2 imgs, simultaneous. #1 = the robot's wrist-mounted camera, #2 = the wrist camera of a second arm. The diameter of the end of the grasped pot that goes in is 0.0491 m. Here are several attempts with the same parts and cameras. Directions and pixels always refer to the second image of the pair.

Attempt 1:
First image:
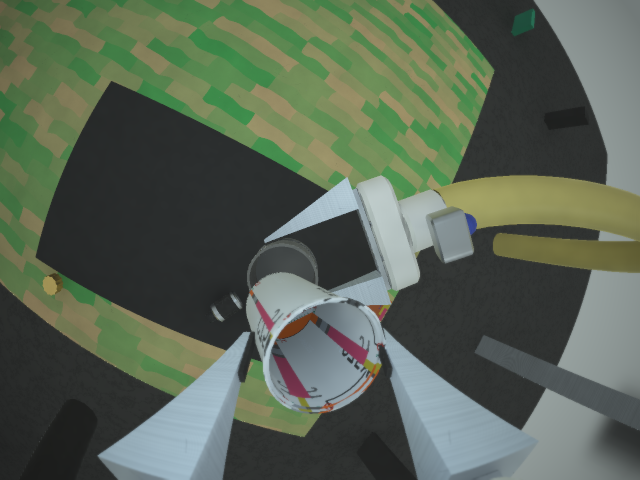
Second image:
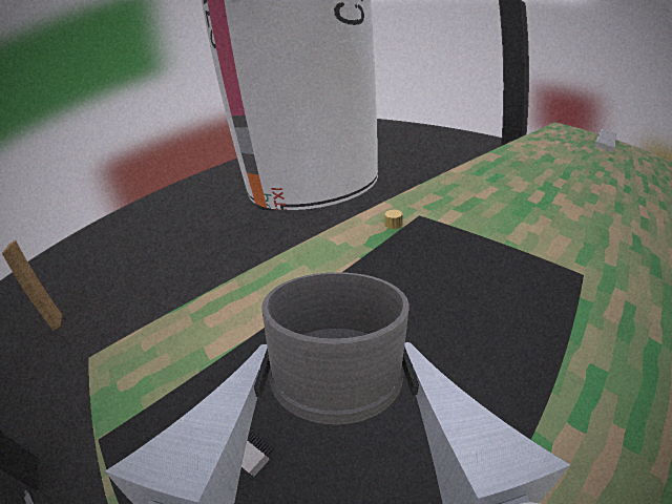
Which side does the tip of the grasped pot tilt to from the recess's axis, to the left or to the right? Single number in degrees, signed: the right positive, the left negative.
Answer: 6
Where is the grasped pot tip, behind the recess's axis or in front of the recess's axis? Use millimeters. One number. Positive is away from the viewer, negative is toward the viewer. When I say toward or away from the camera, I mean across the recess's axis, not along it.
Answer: 1
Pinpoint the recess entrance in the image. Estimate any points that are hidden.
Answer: (335, 299)
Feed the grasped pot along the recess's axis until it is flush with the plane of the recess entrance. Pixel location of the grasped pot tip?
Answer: (316, 299)
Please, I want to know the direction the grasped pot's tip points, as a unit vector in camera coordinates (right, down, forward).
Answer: [0.10, 0.80, 0.59]

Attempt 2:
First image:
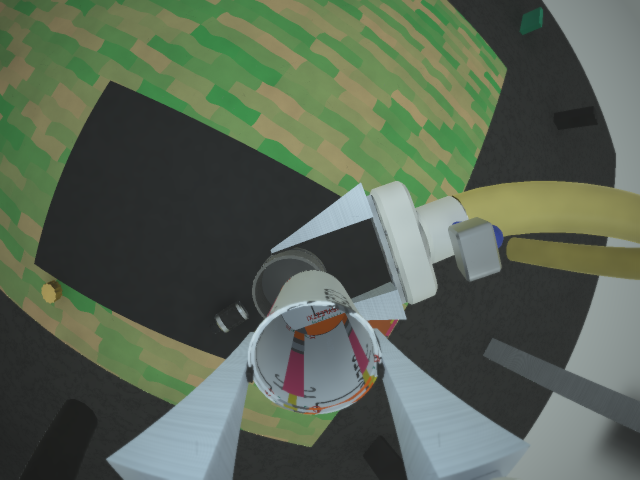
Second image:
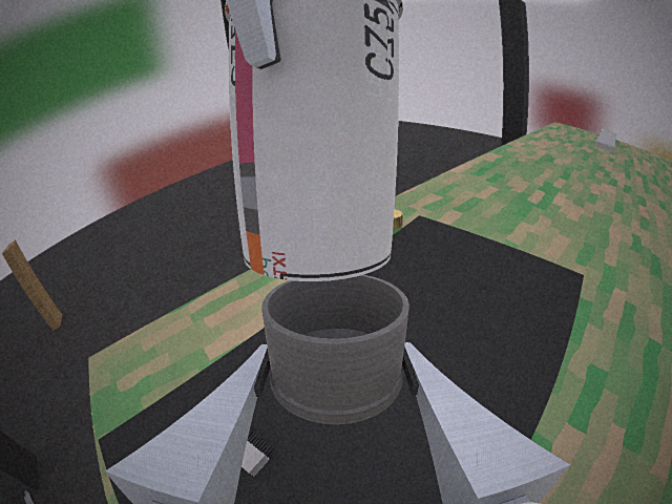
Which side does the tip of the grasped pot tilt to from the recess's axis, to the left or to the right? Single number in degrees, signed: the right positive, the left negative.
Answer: 0
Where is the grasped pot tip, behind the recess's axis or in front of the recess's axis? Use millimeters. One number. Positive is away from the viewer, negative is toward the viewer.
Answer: -17
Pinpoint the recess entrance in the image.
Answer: (335, 299)
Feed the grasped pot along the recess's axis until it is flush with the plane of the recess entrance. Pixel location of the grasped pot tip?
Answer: (319, 320)
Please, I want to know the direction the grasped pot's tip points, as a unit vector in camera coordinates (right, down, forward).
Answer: [0.01, 0.95, 0.32]

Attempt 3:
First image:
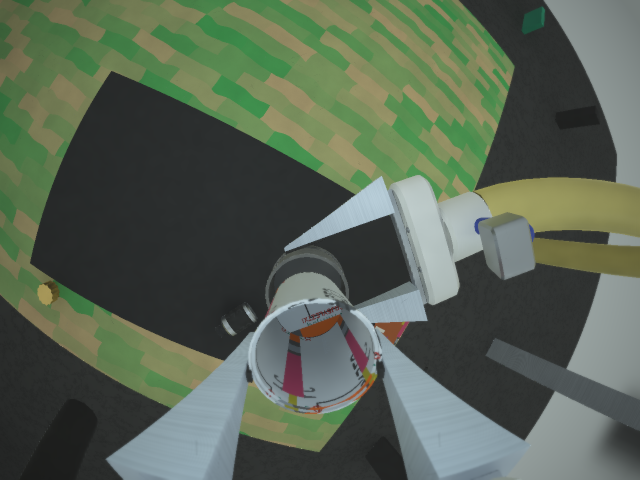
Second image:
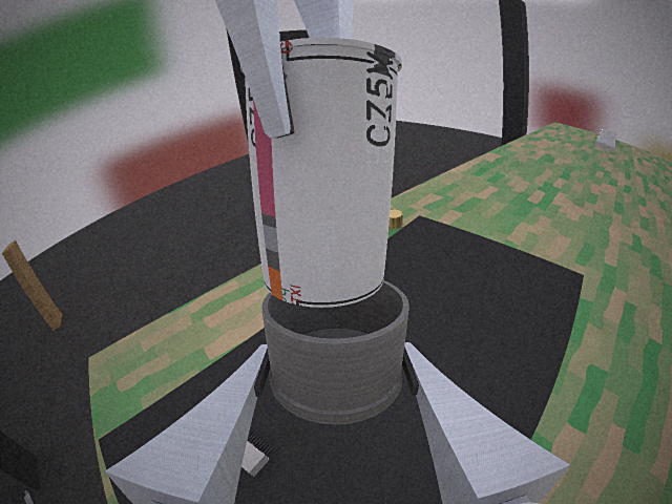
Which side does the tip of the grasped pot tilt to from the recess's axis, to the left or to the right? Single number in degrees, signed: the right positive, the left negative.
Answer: 0
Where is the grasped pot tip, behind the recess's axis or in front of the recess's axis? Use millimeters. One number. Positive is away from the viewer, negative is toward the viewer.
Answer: 1
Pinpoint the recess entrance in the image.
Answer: (335, 299)
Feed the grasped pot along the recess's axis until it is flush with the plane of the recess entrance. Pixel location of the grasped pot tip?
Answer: (324, 298)
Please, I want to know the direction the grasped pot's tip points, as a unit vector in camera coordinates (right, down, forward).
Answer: [0.00, 0.93, 0.37]

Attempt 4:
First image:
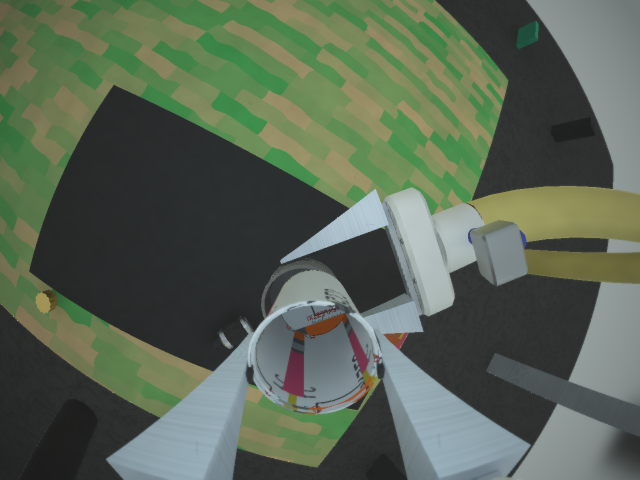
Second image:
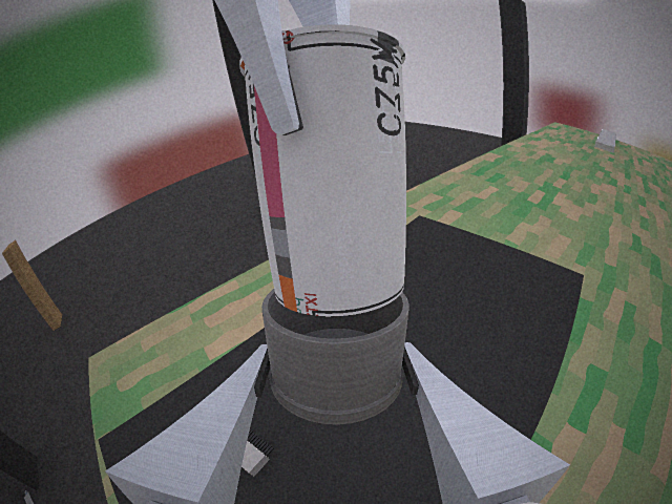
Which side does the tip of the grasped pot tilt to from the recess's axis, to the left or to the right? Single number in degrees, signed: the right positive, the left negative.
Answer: 4
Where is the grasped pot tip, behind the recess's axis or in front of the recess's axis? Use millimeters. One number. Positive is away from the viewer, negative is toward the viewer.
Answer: -9
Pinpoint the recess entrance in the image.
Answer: (335, 299)
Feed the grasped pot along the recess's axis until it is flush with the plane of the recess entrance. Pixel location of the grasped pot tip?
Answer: (339, 309)
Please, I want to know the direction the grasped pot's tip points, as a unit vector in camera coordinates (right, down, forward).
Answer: [0.07, 0.95, 0.29]

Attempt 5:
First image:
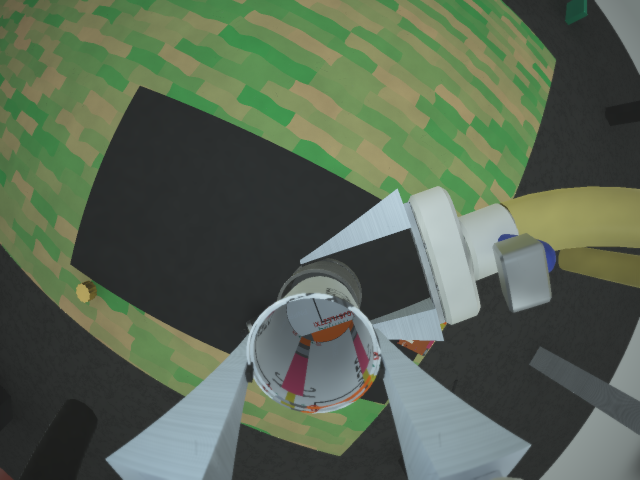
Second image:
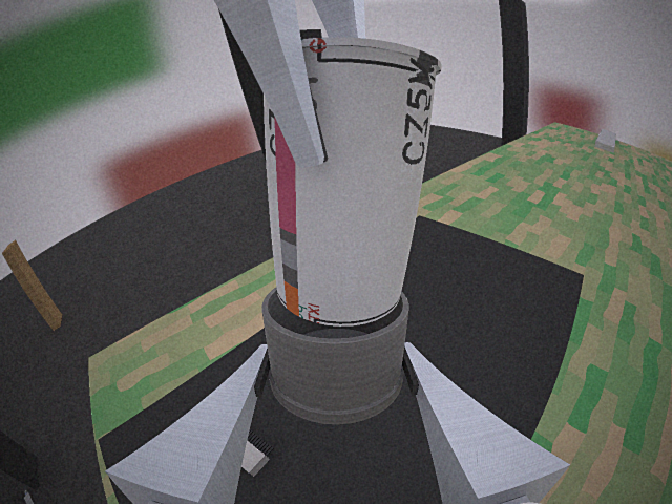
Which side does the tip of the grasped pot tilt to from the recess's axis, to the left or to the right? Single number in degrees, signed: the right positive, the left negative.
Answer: -3
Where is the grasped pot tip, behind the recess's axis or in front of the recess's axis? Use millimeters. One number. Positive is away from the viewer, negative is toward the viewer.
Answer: -5
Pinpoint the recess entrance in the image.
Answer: (335, 299)
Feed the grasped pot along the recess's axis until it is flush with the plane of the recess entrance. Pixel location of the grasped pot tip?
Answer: (339, 304)
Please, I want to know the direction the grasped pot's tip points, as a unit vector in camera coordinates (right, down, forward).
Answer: [-0.04, 0.89, 0.44]
